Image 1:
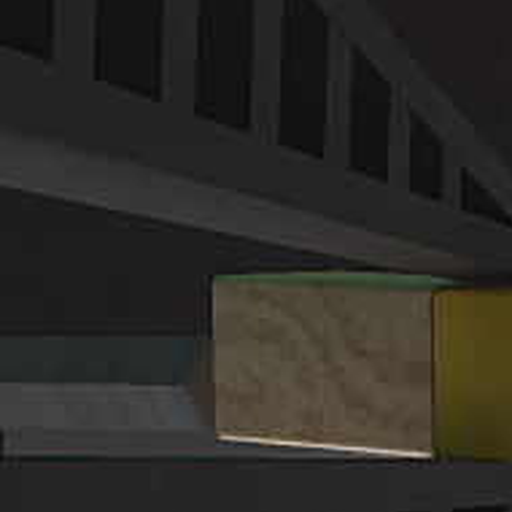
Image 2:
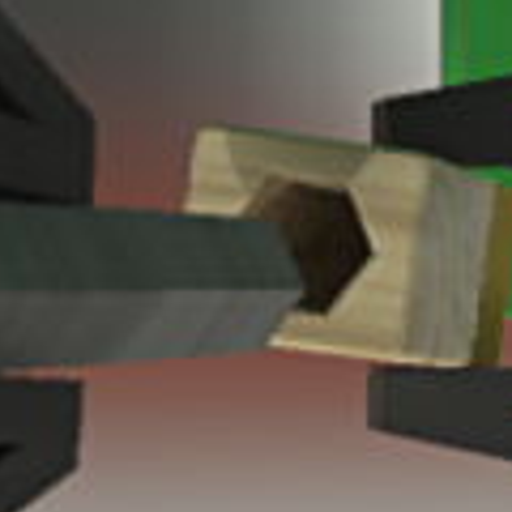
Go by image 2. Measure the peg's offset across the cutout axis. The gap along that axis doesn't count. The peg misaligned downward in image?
Yes

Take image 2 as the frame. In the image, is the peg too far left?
Yes

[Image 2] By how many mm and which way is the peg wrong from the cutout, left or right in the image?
2 mm left

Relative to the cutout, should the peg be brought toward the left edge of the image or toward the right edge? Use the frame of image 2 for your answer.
It should be brought toward the right edge.

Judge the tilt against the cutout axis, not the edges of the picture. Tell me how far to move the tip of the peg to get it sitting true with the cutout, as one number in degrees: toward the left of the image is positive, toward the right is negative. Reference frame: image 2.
1.7°

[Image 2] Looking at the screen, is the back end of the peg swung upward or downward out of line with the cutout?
downward

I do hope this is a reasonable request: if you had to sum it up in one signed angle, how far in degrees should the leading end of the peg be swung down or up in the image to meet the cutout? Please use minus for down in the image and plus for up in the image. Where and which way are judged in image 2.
-2.7°

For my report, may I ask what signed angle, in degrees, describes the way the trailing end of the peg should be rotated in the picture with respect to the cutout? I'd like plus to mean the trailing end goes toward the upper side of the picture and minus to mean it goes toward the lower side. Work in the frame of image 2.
+2.7°
